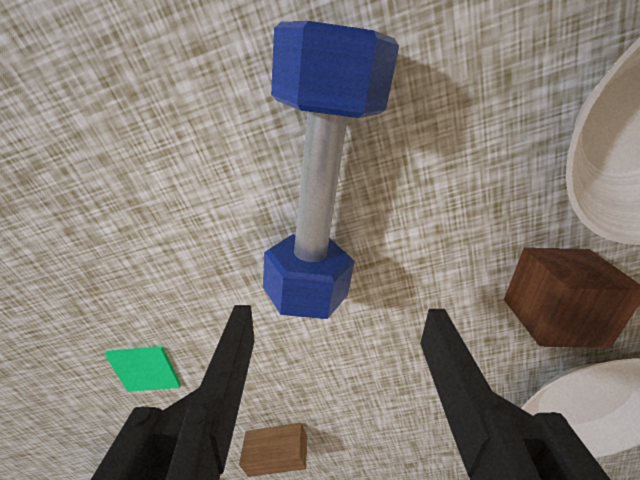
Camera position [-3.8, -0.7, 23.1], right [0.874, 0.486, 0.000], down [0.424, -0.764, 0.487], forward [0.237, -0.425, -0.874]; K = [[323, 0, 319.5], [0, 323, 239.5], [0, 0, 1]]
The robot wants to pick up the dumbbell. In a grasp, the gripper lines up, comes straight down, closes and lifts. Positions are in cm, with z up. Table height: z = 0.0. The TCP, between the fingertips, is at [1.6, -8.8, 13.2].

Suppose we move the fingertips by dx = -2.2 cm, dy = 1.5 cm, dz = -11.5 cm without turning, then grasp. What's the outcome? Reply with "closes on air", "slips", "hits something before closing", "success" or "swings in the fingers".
success

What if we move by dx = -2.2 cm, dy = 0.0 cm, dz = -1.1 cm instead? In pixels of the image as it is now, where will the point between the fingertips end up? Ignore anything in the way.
[292, 288]

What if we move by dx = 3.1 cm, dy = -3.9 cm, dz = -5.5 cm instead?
[345, 321]

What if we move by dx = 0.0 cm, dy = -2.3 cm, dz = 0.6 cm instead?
[311, 371]
